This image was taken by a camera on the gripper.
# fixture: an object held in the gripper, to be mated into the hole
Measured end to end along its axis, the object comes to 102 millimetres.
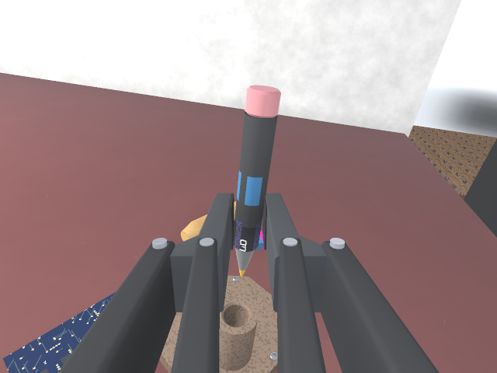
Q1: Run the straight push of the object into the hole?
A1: Yes. It's lined up and straight, so slide it straight in.
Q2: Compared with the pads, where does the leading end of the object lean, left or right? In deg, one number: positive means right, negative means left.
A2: -6
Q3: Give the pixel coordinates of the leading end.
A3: (241, 275)
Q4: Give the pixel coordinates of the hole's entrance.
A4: (236, 313)
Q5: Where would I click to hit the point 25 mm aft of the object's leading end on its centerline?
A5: (245, 240)
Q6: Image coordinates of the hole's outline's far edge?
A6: (237, 303)
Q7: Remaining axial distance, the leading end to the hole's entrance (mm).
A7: 33 mm
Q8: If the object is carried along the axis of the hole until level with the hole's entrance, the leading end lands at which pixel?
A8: (236, 313)
